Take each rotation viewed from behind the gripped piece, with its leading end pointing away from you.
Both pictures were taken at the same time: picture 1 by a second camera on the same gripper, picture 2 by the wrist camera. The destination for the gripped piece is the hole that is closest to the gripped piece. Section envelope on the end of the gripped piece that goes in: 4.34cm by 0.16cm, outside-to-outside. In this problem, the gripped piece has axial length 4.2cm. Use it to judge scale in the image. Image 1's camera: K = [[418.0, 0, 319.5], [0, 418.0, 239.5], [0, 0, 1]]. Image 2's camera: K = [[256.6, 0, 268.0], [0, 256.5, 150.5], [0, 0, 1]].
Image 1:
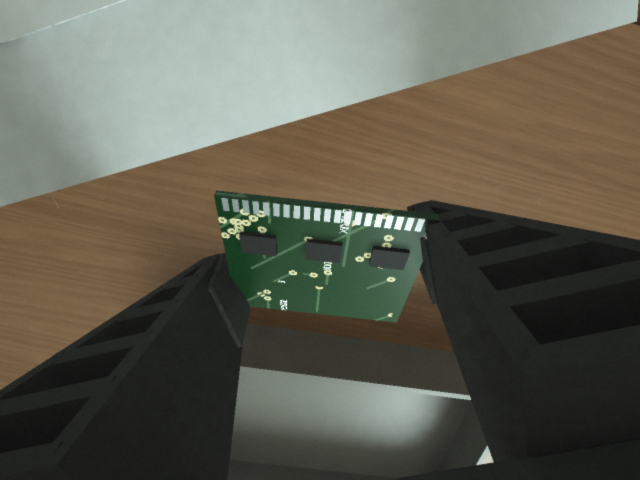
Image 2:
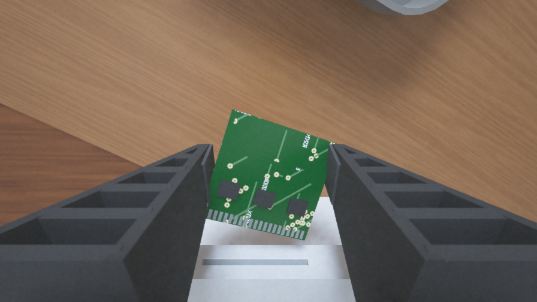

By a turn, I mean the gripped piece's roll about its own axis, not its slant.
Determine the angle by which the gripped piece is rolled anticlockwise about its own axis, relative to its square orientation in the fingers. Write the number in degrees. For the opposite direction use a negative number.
11.6
